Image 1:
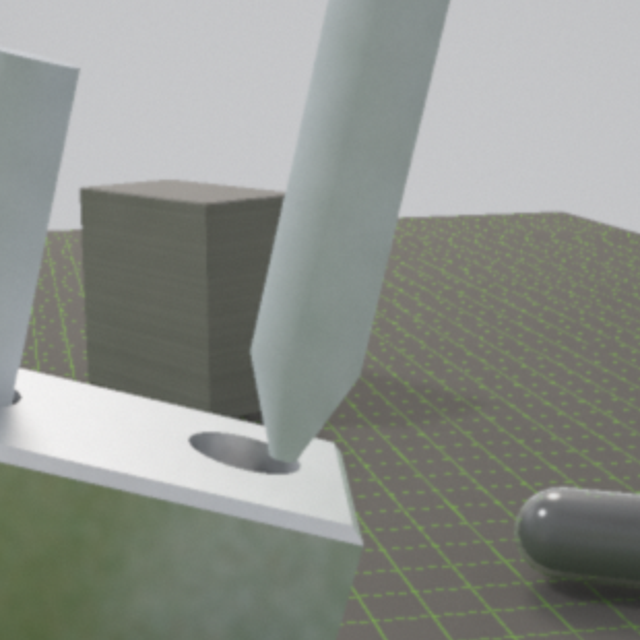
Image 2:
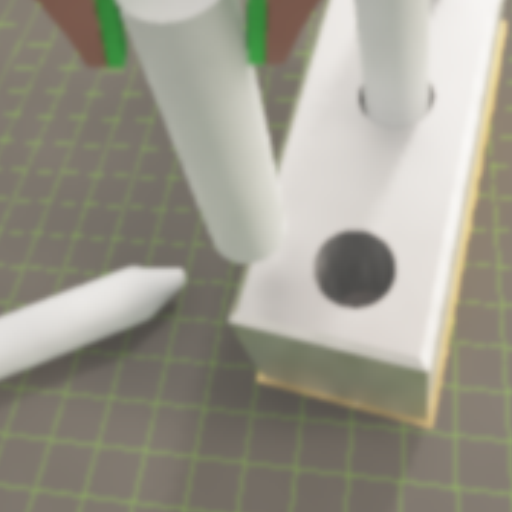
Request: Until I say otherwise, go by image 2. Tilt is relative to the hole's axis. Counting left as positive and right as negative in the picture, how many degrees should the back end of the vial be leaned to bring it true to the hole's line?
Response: 2.8°

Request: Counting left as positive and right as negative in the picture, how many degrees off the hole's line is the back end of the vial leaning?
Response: -2.8°

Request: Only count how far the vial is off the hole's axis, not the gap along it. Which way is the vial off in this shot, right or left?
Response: It's off to the left.

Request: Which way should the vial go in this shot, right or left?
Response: It should go right.

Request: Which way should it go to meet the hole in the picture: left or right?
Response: Right

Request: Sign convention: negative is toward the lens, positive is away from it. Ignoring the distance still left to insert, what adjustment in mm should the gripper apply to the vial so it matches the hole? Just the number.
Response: -6.8

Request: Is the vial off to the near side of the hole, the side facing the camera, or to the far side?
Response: far

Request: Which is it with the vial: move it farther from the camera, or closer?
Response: Move it closer to the camera, 6.8 mm.
